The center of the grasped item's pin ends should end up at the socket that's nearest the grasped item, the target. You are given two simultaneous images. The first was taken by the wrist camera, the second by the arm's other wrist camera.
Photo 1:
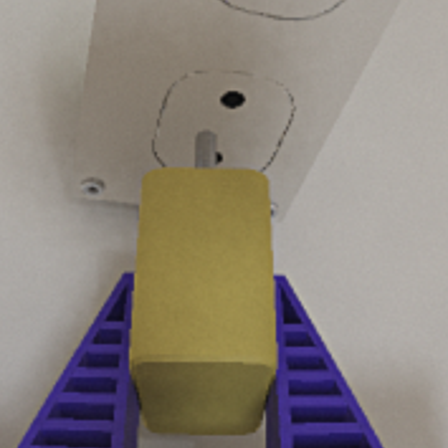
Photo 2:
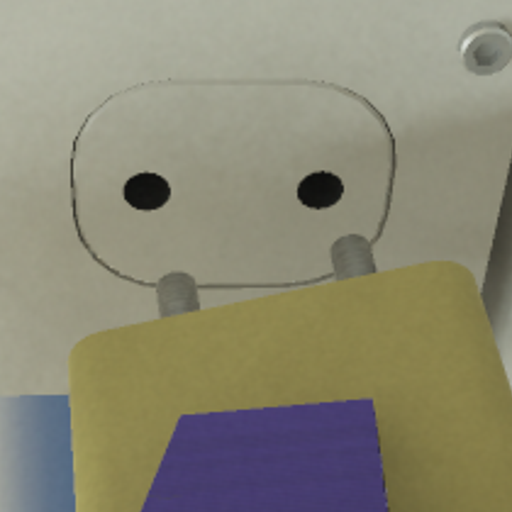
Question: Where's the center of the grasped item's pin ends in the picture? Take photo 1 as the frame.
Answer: (205, 165)
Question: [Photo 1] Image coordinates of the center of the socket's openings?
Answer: (221, 130)
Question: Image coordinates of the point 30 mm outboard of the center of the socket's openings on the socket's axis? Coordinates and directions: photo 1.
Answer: (225, 241)
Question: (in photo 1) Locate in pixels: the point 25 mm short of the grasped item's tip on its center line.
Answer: (204, 265)
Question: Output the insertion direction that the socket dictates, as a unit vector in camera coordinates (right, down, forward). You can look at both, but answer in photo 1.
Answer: [-0.01, -0.86, 0.51]
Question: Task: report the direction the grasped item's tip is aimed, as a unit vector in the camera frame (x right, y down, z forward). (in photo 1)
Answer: [0.01, -0.88, 0.48]
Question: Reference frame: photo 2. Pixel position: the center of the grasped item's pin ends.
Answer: (262, 265)
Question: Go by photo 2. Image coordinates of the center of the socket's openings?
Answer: (234, 191)
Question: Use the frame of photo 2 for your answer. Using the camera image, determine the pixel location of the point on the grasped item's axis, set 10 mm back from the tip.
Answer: (274, 330)
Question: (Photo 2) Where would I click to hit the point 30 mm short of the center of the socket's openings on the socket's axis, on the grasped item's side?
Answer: (257, 387)
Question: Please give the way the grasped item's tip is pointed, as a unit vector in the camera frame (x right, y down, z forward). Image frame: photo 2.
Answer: [-0.14, -0.77, 0.62]
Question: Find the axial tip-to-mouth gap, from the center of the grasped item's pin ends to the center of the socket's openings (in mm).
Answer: 9
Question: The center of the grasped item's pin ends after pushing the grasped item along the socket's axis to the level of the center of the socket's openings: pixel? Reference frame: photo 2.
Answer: (255, 213)
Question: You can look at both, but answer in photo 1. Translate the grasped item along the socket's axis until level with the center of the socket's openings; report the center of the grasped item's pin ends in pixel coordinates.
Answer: (205, 135)
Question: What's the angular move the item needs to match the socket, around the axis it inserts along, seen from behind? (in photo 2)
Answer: 13 degrees clockwise
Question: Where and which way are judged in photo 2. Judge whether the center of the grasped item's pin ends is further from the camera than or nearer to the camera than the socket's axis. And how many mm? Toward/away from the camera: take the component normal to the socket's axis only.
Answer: 3 mm further
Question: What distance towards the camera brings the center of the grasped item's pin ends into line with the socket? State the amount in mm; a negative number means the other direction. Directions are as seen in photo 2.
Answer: 3
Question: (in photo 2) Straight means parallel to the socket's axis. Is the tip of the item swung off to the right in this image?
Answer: No.
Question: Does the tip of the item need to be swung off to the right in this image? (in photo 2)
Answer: Yes.
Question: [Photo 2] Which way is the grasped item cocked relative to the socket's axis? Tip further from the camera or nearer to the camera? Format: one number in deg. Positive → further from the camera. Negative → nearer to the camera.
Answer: -1
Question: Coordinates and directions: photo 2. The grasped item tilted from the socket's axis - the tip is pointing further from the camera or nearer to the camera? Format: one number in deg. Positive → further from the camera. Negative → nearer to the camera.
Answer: -1
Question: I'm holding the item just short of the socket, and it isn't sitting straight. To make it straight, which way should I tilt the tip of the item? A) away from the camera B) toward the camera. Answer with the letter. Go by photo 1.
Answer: A
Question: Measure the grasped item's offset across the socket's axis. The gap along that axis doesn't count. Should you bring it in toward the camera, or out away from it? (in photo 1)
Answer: In toward the camera
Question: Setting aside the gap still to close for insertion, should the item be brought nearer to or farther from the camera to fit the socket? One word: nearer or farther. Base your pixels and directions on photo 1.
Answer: nearer
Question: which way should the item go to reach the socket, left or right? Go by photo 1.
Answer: right
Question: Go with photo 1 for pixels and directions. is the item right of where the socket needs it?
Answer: no
